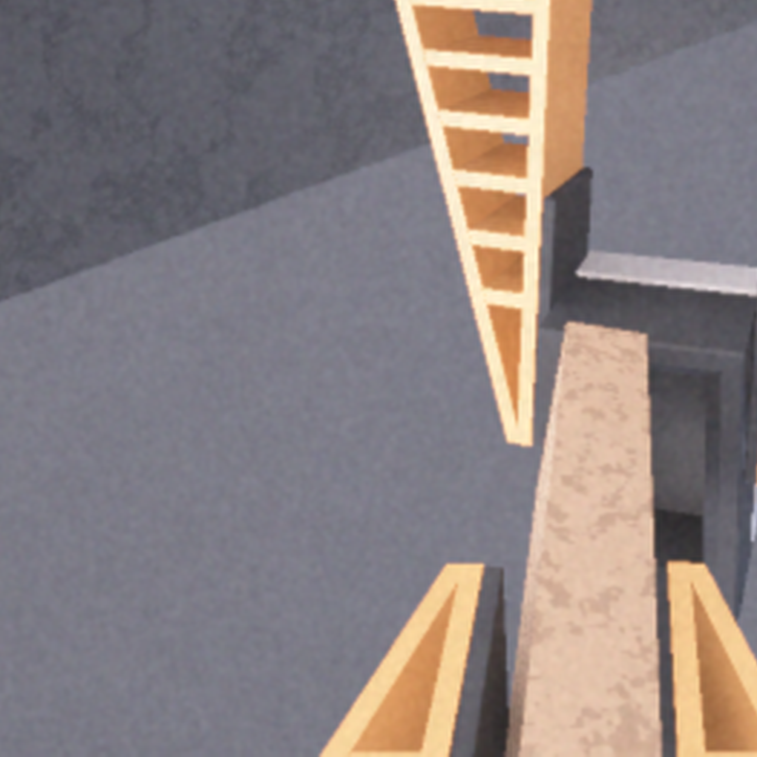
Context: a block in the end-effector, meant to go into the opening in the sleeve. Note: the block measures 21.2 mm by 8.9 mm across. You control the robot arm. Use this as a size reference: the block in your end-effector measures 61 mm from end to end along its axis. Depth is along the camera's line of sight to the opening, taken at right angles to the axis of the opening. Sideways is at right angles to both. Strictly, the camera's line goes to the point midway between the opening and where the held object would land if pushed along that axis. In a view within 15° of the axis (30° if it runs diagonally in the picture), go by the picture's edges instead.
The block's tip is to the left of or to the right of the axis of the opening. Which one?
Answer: left

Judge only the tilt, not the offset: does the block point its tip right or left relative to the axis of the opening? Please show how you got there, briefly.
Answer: Tip at (591, 405)
30 mm back along its center line: (580, 601)
If it were straight, that would be at (500, 589)
The difference has a component of 78.5 px right
At about 11.52 px/mm, that's 78.5 / 11.52 = 6.8 mm
Its tail end leans asin(6.8 / 30) = 13° that way, so its tip points left
So: left

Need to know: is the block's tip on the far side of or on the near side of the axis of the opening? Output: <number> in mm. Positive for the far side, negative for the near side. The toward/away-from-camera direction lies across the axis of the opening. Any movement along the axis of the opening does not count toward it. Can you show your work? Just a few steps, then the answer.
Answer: Tip at (591, 405), opening at (638, 482)
Gap along the axis ≈ 1.2 mm
Pushed straight in, it lands at (594, 399)
Its miss has a component of 55.1 px to the near side
Scale that way ≈ 7.29 px/mm
Offset = 55.1 / 7.29 = 7.6 mm
So: -7.6

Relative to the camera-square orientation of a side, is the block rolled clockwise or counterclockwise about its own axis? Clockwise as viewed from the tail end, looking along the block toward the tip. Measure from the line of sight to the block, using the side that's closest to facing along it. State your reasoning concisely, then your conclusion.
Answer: Across its tip, its midline runs from (561, 400) to (621, 410)
Square to the camera, that would run from (560, 404) to (621, 407)
So it's rolled about 7° clockwise
So: clockwise

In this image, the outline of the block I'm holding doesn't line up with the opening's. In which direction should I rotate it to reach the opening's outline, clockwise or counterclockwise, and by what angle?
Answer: Counterclockwise, 10°.

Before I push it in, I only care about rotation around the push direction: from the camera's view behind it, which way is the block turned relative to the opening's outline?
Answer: Clockwise

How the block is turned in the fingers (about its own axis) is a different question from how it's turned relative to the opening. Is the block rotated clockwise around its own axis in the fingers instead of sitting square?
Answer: yes

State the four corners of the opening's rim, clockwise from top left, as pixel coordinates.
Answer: (574, 369), (703, 385), (700, 592), (577, 571)

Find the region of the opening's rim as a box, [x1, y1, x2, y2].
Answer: [574, 369, 703, 592]

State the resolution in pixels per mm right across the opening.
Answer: 8.7

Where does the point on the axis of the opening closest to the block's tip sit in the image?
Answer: (635, 488)
